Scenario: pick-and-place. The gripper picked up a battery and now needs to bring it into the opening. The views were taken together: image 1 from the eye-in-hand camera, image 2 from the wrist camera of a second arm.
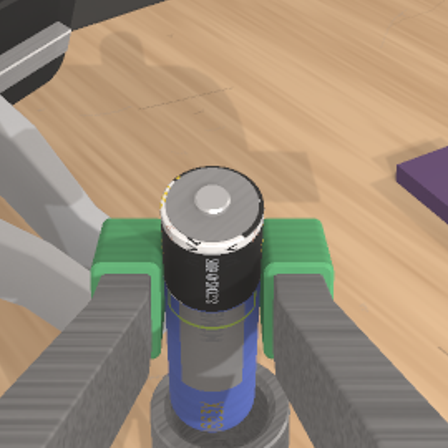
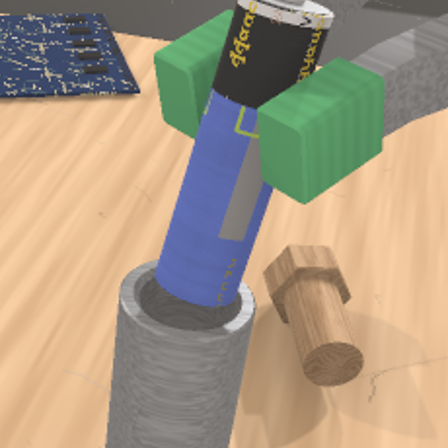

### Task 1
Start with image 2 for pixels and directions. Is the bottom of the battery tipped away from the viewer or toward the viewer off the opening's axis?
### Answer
toward
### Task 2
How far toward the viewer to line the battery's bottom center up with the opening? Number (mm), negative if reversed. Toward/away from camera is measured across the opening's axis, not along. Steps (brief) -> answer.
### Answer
Image 2: bottom at (194, 286), opening at (187, 295)
Image 1: bottom at (212, 393), opening at (219, 404)
Let g be the gap along the axis, d the offset away from image 2's camera, and s the offset to the right in image 2
s ≈ 1.0 mm
In image 2 it looks 1.8 mm out along the axis: 0.8 g + 0.6 d = 1.8
In image 1 it looks 1.8 mm out along the axis: 0.67 g - 0.53 d - 0.51 s = 1.8
Solving: g = 2.8 mm, d = -0.8 mm
Answer: -0.8
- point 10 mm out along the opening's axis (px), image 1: (219, 361)
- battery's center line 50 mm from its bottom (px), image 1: (212, 203)
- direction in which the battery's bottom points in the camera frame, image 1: [0.00, 0.74, 0.67]
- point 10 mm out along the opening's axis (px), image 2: (194, 248)
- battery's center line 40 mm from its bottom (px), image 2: (266, 64)
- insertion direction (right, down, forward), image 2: [-0.02, 0.83, 0.56]
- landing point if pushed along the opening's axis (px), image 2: (192, 299)
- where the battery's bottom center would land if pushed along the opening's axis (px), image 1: (212, 405)
